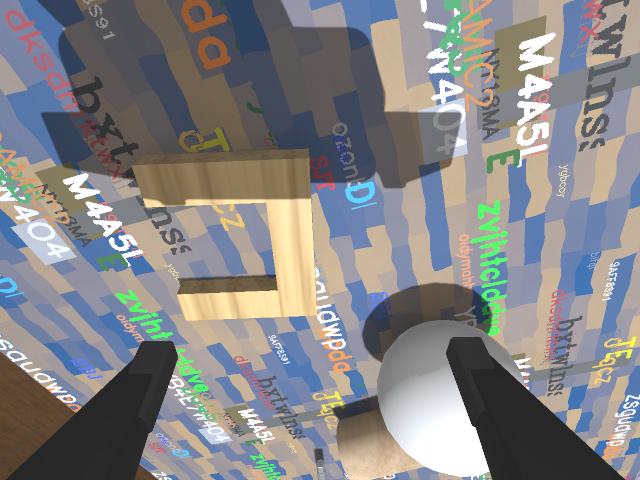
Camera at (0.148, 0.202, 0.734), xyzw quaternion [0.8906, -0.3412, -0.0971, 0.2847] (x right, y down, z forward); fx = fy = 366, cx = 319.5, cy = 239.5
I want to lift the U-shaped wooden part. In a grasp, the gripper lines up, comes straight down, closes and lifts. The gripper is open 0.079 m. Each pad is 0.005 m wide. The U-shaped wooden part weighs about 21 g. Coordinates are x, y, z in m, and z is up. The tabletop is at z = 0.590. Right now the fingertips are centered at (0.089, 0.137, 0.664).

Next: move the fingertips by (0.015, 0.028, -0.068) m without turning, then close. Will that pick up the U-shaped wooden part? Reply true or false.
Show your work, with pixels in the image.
Open fingertips: (192, 156) and (392, 156)
Their height above the table: 0.006 m
Way in: a finger hits the U-shaped wooden part at (190, 169).
Answer: false

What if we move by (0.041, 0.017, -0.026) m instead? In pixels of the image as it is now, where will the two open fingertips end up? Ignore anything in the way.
(242, 182) and (515, 181)

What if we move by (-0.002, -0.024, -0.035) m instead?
(250, 308) and (447, 306)

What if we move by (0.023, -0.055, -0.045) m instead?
(345, 300) and (525, 298)

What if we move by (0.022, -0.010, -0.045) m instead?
(268, 238) and (475, 237)

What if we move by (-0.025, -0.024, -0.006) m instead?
(196, 397) and (416, 394)

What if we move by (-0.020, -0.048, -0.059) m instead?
(268, 314) and (425, 312)

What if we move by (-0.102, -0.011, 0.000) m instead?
(47, 473) and (243, 469)

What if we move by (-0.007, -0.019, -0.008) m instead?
(217, 367) and (450, 363)
